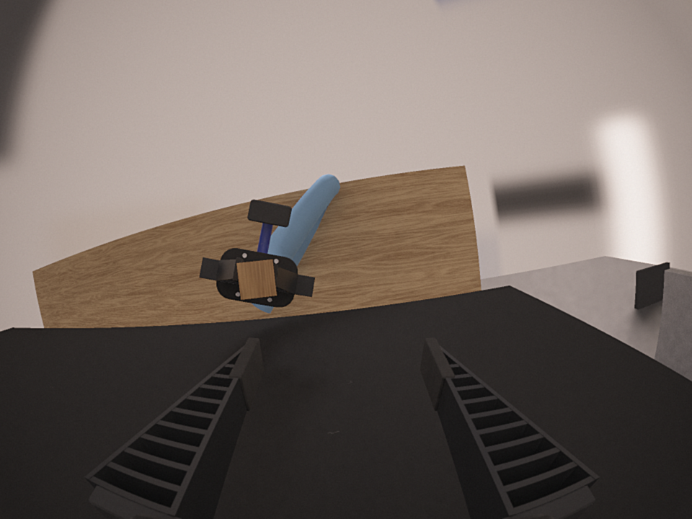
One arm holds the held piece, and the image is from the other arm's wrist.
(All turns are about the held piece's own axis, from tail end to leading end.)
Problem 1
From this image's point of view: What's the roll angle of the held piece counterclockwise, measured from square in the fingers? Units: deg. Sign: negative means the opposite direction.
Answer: 16
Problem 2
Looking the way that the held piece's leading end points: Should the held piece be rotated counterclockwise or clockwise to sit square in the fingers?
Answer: counterclockwise
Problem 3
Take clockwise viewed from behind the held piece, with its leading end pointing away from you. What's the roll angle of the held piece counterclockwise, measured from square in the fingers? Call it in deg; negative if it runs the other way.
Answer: -16
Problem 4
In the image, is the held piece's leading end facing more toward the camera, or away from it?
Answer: toward
